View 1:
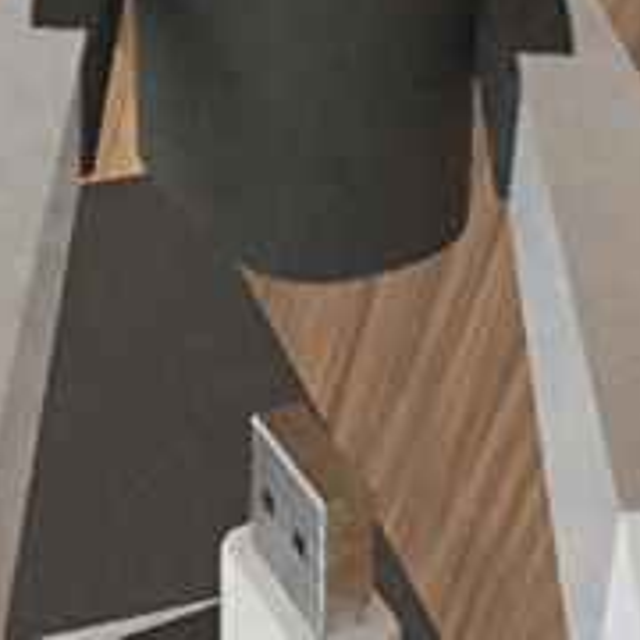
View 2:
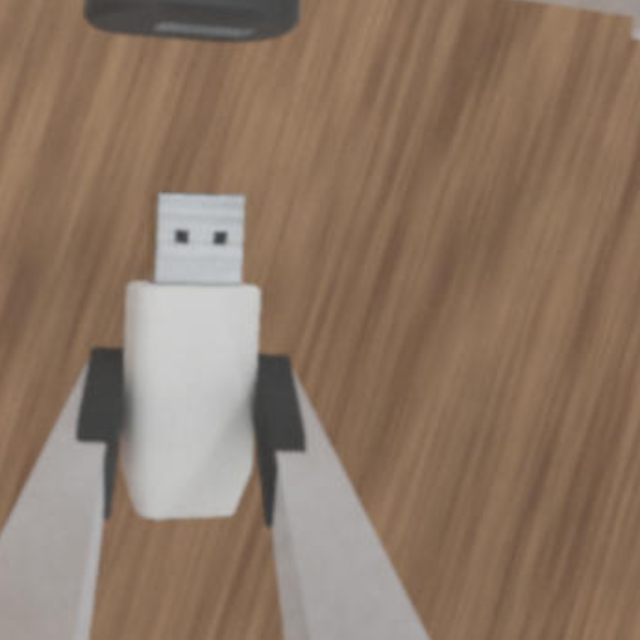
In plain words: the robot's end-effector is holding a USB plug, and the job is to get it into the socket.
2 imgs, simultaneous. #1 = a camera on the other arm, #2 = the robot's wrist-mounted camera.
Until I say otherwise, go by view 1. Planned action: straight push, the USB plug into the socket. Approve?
Yes. It's lined up and straight, so slide it straight in.

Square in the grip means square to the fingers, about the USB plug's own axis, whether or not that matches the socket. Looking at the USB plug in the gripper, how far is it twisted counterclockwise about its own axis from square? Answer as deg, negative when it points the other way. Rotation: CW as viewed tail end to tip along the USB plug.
-17
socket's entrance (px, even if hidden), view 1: [315, 199]
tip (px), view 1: [311, 450]
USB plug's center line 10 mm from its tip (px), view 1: [310, 561]
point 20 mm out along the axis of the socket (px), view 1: [312, 436]
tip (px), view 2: [197, 193]
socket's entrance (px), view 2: [204, 29]
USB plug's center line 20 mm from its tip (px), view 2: [191, 343]
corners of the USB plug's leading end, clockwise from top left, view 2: [149, 192], [158, 191], [246, 195], [234, 195]
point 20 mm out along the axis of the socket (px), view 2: [197, 184]
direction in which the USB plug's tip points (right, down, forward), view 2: [0.03, -0.99, -0.10]
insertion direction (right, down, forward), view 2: [0.04, -0.99, -0.10]
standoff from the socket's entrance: 21.2 mm
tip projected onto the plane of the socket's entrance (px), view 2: [204, 29]
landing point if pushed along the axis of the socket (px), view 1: [314, 199]

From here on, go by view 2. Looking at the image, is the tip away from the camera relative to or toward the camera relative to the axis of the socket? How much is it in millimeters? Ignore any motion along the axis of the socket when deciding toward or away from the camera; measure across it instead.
0.0 mm
